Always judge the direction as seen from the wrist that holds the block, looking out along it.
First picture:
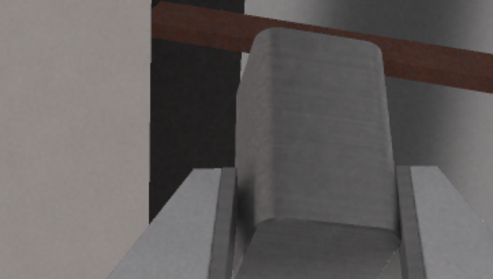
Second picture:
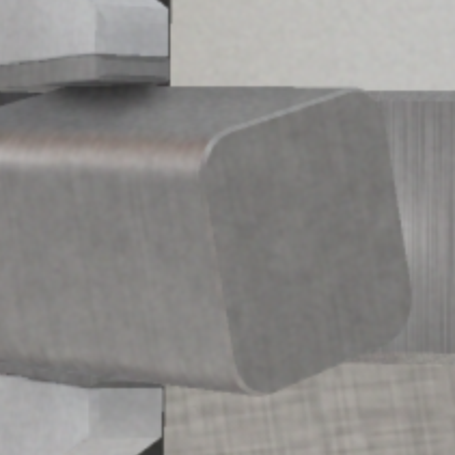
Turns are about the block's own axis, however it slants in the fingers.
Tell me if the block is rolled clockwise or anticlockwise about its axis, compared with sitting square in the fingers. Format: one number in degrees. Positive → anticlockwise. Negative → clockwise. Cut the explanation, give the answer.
-16
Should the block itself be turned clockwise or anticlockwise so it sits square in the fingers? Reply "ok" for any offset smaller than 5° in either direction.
Anticlockwise
